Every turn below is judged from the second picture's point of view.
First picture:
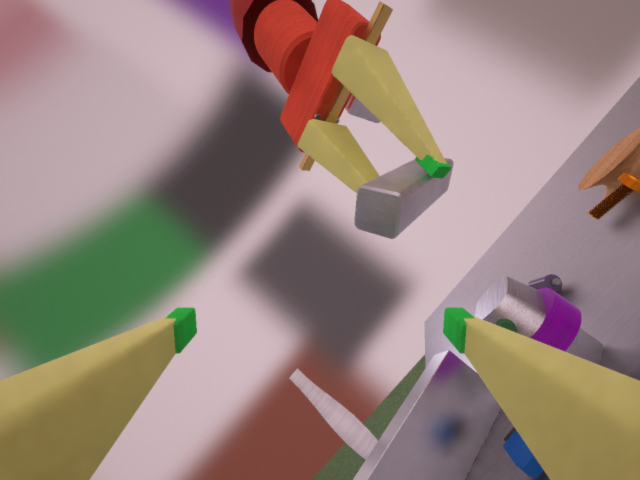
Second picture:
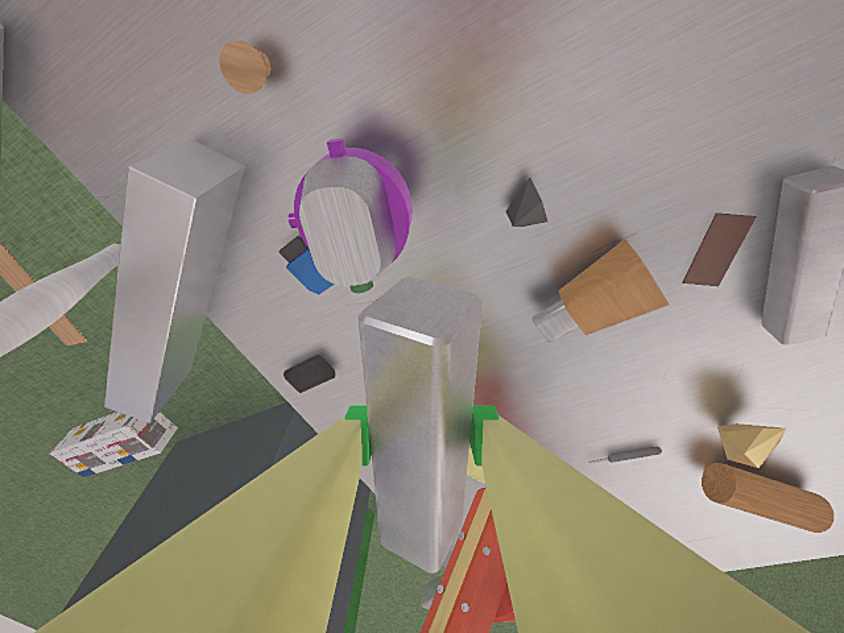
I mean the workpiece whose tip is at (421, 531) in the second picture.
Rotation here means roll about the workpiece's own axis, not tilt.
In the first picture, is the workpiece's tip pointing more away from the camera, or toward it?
Toward
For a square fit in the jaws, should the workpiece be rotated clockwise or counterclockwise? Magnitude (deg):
Counterclockwise, 29°
